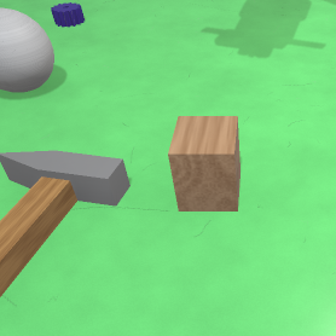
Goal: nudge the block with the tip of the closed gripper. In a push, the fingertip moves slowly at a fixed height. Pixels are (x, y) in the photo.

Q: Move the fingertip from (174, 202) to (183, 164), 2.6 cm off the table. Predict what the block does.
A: It slides, and turns clockwise by about 35° (seen from above).
